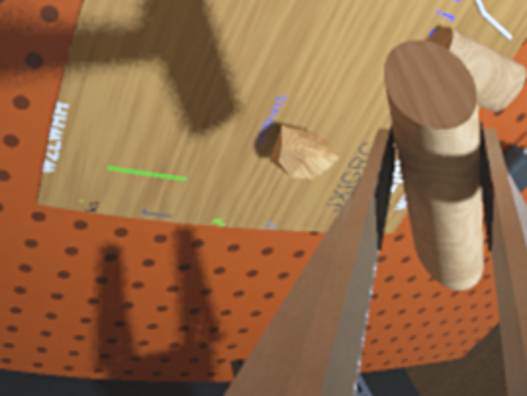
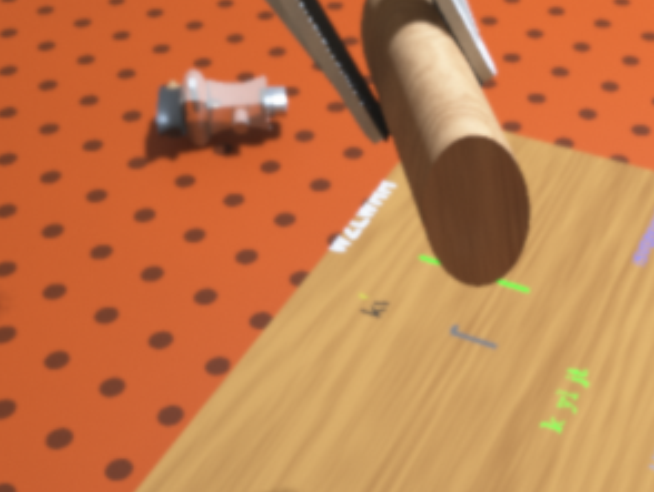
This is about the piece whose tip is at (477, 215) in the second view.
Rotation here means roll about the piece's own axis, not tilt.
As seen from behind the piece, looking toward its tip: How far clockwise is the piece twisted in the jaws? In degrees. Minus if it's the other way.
-20.5
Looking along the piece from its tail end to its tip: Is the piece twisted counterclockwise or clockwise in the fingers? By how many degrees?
counterclockwise, 20.5°
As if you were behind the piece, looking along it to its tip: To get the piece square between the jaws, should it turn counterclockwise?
no
